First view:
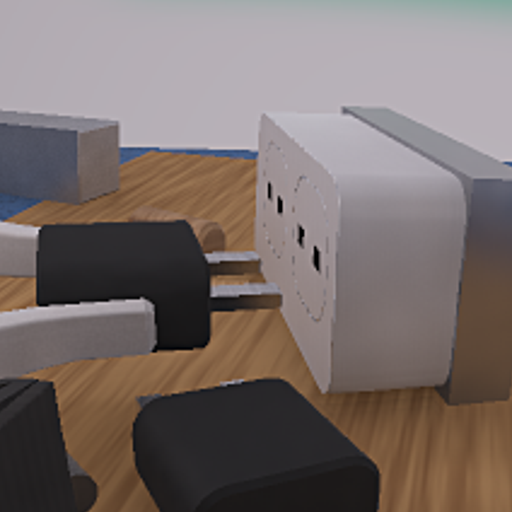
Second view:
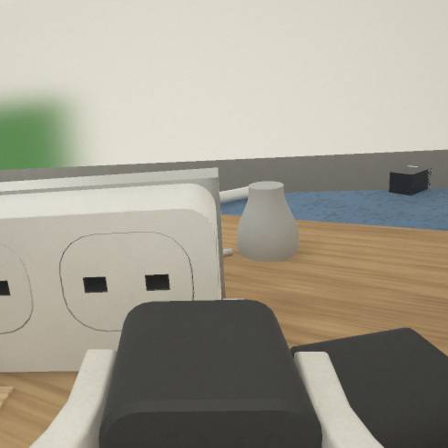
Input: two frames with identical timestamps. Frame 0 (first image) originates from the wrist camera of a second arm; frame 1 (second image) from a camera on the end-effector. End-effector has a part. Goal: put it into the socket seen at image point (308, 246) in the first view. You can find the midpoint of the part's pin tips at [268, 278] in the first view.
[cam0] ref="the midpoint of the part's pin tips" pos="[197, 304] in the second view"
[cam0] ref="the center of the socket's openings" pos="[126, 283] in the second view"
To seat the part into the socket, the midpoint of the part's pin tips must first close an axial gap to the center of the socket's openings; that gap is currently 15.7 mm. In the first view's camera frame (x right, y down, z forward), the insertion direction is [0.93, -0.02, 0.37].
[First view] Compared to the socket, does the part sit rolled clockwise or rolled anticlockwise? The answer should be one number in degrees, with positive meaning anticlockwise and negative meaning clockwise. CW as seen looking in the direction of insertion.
-3

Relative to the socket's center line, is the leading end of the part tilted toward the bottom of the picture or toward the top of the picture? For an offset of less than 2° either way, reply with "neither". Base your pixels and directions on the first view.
neither

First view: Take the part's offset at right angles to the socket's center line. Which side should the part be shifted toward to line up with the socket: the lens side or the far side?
the far side

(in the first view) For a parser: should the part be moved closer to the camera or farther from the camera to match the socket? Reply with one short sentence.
It should be moved farther from the camera.

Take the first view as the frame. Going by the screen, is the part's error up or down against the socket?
The error is down on the screen.

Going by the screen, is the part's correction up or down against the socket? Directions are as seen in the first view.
The correction is up on the screen.

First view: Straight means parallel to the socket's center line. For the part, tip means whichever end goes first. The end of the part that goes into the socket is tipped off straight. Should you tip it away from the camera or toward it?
toward

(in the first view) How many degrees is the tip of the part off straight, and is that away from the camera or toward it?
5°, away from the camera
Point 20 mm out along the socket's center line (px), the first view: [239, 248]
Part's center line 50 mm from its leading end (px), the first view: [72, 287]
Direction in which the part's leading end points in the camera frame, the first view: [0.89, -0.04, 0.45]
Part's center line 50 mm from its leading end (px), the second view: [207, 425]
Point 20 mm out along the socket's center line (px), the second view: [113, 313]
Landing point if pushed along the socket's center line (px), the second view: [199, 281]
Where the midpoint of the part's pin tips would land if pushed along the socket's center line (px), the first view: [328, 276]
